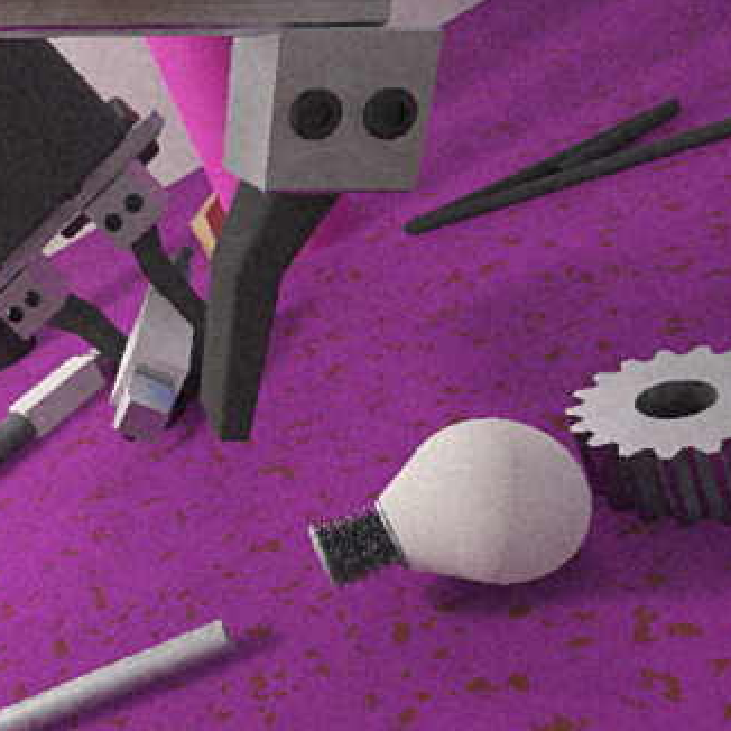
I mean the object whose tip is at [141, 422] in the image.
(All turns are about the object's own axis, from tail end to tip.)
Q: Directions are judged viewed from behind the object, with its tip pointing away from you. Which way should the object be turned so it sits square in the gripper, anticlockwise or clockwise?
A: anticlockwise
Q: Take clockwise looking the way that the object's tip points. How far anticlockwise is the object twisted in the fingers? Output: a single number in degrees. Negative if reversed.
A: -25
